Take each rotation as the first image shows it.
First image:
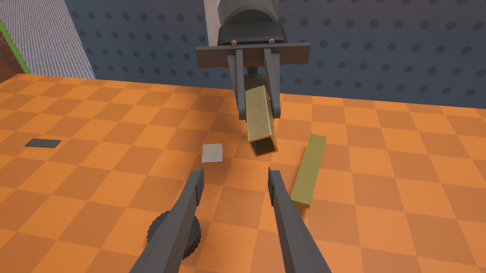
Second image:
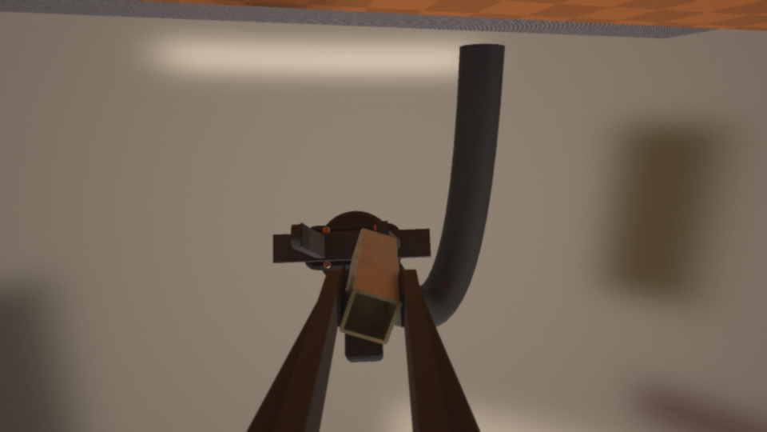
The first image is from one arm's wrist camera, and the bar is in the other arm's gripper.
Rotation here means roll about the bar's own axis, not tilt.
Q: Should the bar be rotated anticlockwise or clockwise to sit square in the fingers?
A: clockwise
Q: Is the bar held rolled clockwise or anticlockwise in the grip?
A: anticlockwise
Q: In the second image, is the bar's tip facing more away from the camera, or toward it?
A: away
